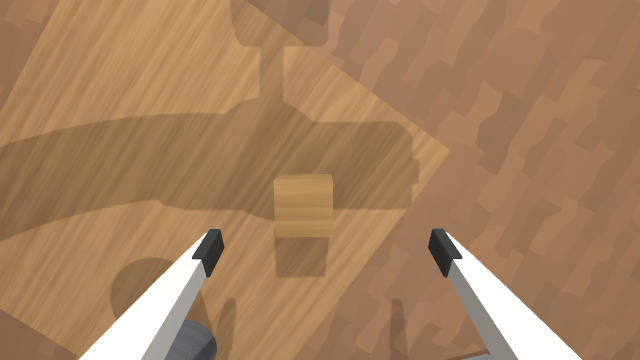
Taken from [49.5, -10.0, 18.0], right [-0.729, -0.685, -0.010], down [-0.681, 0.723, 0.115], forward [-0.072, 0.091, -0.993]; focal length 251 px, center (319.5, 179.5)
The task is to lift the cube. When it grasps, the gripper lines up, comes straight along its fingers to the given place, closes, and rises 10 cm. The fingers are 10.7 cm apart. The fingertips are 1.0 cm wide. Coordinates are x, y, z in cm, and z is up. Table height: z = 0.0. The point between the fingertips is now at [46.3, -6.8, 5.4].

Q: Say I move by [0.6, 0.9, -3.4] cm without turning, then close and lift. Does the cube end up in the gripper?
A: Yes

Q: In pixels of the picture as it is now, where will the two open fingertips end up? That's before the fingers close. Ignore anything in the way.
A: [227, 223] and [390, 222]

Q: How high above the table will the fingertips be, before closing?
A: 2.0 cm

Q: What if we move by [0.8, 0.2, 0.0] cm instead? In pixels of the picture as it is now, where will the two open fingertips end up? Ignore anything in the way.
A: [208, 231] and [415, 230]

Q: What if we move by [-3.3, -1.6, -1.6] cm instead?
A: [294, 247] and [477, 247]
